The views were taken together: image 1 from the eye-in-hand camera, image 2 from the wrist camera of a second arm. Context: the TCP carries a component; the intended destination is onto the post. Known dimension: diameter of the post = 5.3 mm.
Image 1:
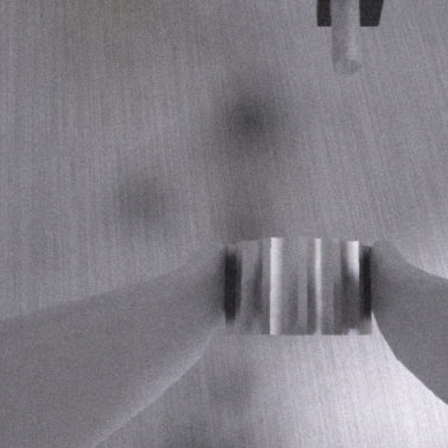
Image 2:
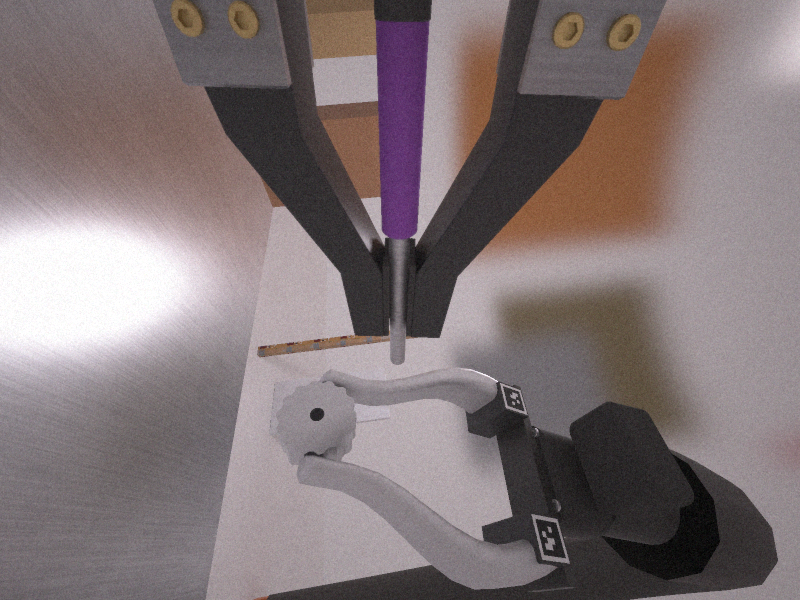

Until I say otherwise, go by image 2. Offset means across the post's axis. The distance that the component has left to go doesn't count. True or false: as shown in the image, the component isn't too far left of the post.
False
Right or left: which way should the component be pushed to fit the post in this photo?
It should be pushed to the right.
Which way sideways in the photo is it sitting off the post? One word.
left
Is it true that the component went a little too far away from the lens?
No
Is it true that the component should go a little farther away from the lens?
Yes
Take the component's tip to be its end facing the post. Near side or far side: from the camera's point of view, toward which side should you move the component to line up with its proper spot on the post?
Far side
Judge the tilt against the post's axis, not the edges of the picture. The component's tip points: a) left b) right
b
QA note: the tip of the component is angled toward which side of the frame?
Right
